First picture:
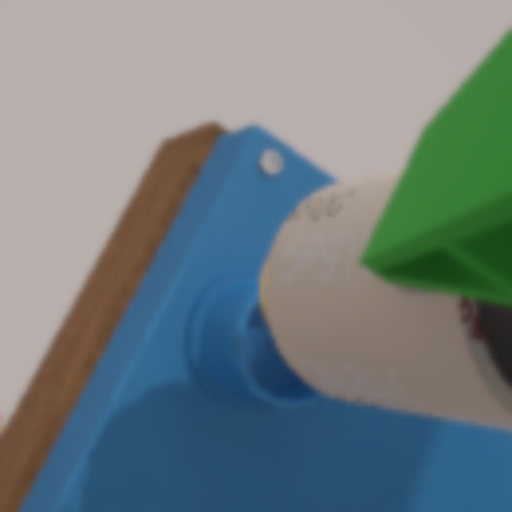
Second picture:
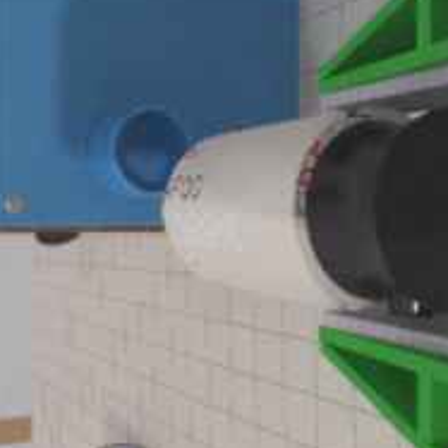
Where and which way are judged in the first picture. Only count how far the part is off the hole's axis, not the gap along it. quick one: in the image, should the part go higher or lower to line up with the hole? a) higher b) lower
b

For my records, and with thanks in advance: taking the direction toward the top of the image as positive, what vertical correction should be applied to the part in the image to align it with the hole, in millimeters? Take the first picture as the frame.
-7.9 mm

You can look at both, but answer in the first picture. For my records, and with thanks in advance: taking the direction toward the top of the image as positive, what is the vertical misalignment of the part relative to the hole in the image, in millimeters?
+7.9 mm

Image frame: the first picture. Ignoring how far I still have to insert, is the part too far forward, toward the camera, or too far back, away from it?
It's too far forward.

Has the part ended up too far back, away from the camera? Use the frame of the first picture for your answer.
No
